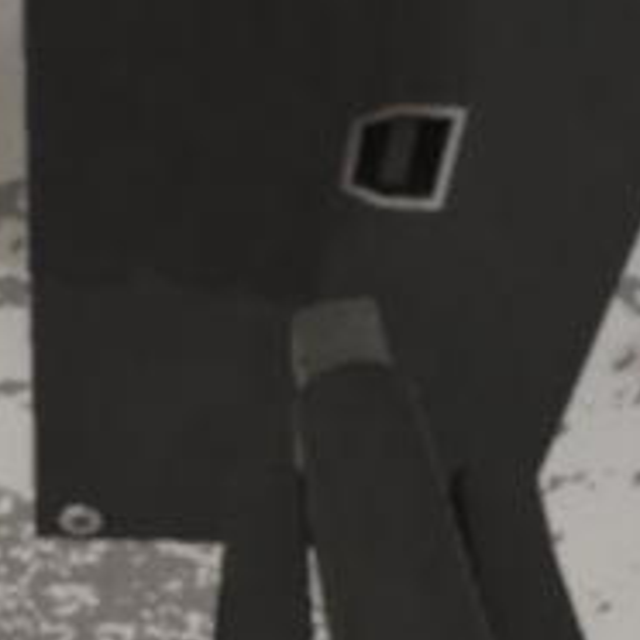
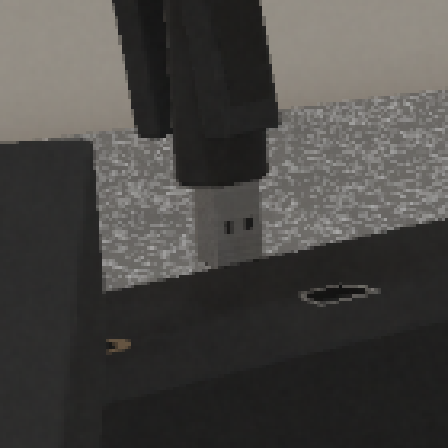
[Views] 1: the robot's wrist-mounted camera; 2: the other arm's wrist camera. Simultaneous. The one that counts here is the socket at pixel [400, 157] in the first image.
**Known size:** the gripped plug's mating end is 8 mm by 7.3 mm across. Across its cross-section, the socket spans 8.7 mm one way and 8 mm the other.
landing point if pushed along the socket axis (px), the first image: (323, 285)
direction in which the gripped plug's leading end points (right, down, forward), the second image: [0.05, 0.99, 0.13]
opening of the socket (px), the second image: (335, 293)
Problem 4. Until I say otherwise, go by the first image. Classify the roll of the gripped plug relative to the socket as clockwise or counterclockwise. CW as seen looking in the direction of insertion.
counterclockwise
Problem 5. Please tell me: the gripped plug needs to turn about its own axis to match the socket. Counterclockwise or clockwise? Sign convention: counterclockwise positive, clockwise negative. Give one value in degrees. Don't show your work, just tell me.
-8
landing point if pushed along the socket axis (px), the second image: (232, 309)
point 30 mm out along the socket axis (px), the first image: (460, 383)
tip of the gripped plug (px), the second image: (226, 260)
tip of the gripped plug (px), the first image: (331, 333)
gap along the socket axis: 7 mm
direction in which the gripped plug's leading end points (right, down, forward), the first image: [-0.07, -0.67, 0.74]
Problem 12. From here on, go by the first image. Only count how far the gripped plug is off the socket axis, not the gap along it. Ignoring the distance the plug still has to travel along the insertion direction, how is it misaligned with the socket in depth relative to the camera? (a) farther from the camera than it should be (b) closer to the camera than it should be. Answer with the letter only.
a
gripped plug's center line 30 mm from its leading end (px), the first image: (391, 579)
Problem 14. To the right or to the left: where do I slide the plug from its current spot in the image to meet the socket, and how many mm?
To the right, 9 mm
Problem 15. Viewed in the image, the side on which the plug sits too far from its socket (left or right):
Left
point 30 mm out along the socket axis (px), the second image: (313, 92)
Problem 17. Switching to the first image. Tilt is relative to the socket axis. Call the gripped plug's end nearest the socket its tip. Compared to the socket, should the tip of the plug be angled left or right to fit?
Right.
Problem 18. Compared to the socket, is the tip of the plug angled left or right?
Left.
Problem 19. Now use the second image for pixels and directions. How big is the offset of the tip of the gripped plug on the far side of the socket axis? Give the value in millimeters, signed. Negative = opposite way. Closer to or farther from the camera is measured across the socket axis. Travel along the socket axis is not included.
-3
